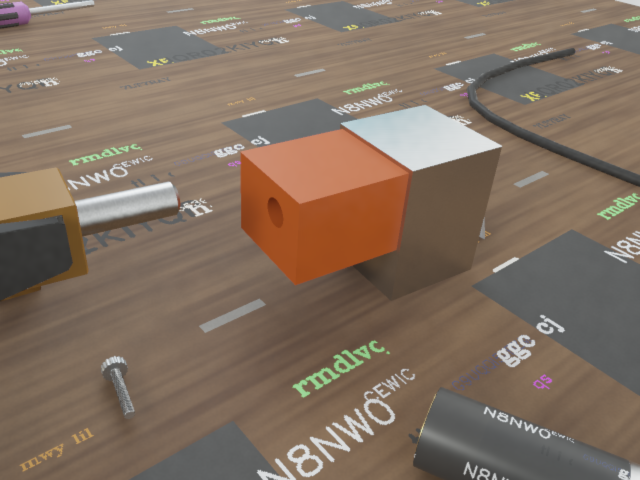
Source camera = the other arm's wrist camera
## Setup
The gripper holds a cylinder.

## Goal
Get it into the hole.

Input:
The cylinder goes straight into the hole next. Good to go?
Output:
Not yet. Tilt the cylinder's rear end 2° towards the camera, pivoting on its tip. Shift the cylinder 0.0112 m down in the image and 0.0027 m away from the camera. Then push it straight in.

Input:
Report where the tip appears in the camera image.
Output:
(175, 197)

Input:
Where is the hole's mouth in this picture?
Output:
(275, 212)

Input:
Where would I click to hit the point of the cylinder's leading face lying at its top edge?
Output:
(172, 184)

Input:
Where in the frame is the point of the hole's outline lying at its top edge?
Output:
(271, 197)

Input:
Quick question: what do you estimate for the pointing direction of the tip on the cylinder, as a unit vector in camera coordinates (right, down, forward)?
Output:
[0.87, -0.24, 0.43]

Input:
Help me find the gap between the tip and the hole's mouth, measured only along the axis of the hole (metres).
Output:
0.0287

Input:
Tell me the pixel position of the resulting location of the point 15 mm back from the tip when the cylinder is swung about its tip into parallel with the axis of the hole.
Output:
(120, 211)

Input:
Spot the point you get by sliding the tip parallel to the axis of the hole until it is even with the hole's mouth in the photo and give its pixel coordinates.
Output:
(269, 174)
